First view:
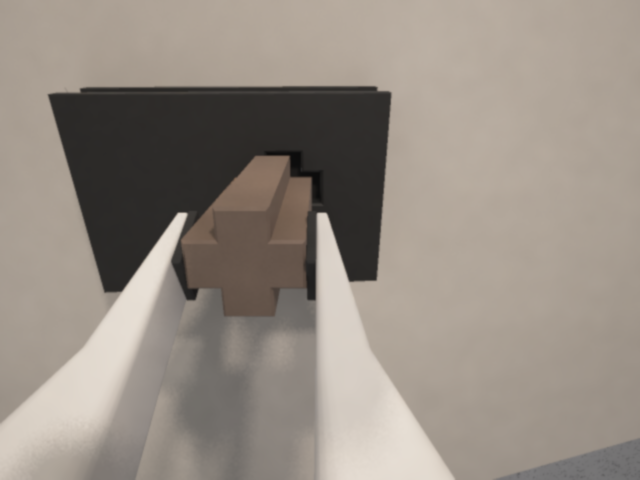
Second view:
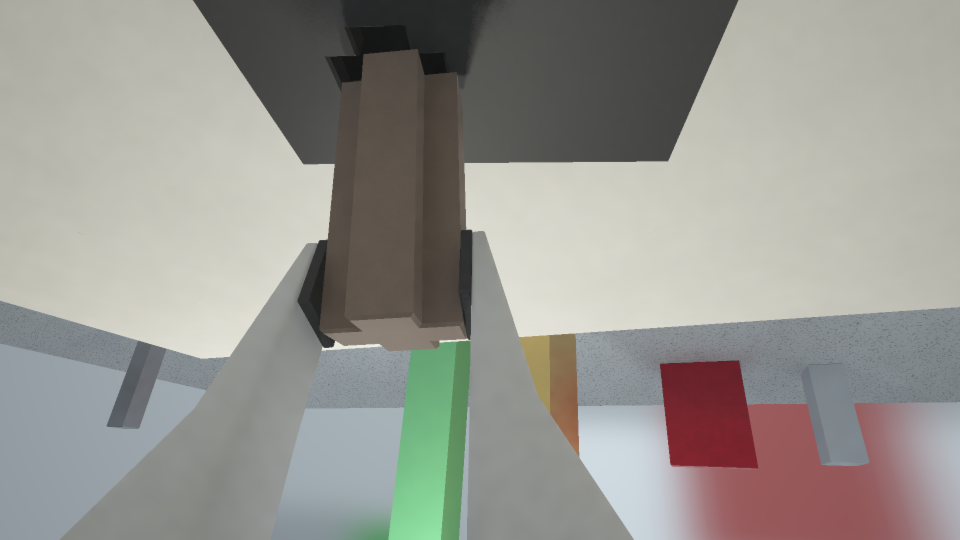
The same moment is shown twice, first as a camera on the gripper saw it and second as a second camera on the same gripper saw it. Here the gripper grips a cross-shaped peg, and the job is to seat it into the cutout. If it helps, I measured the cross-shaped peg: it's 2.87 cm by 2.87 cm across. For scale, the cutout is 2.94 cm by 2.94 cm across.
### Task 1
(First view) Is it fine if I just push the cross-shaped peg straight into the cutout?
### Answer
Not yet. Swing the cross-shaped peg's back end 5° to the right and 3° away from the viewer, pivoting on its tip. Move the cross-shaped peg 4.1 mm to the right. Then slide it straight in.
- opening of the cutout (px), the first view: x=285, y=189
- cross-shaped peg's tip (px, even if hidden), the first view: x=274, y=193
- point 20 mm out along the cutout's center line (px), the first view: x=285, y=207
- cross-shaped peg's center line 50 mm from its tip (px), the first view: x=254, y=242
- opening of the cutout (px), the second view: x=392, y=78
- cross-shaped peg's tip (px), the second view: x=404, y=93
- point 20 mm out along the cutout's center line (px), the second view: x=381, y=137
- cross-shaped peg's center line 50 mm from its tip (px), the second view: x=399, y=272
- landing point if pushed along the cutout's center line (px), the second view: x=407, y=78
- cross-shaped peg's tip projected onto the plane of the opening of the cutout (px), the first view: x=274, y=188
